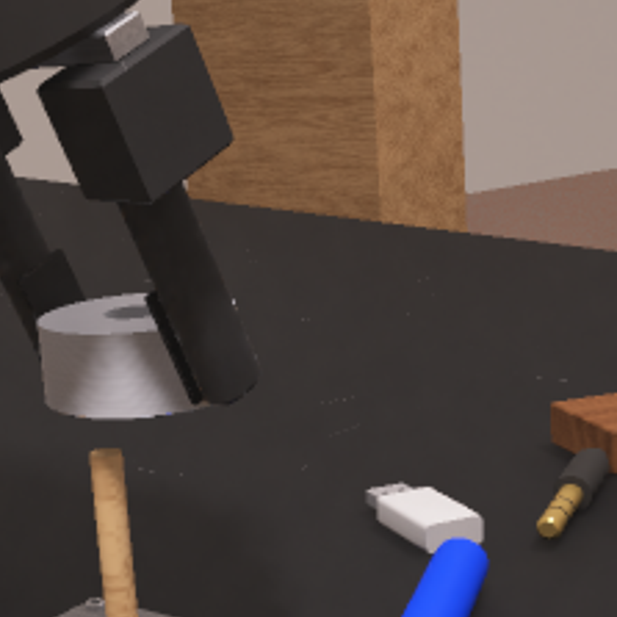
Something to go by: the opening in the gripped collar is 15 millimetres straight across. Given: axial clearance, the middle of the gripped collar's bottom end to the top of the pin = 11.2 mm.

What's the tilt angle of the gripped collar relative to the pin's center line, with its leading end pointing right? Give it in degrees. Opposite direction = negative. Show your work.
Leading end at (143, 392)
10 mm back along its center line: (139, 349)
If it were straight, that would be at (139, 349)
The difference has a component of 0.0 px right
At about 4.41 px/mm, that's 0.0 / 4.41 = 0.0 mm
Its tail end leans asin(0.0 / 10) = 0° that way
So: 0
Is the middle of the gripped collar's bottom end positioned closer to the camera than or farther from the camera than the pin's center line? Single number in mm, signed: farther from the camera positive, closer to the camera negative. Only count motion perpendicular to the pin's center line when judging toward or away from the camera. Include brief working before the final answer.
Leading end at (143, 392), pin at (105, 452)
Gap along the axis ≈ 11.2 mm
Pushed straight on, it lands at (147, 439)
Its miss has a component of 9.5 px farther from the camera
Scale that way ≈ 1.23 px/mm
Offset = 9.5 / 1.23 = 7.7 mm
So: 7.7
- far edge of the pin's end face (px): (105, 448)
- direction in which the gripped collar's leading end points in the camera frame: [0.11, 0.97, 0.22]
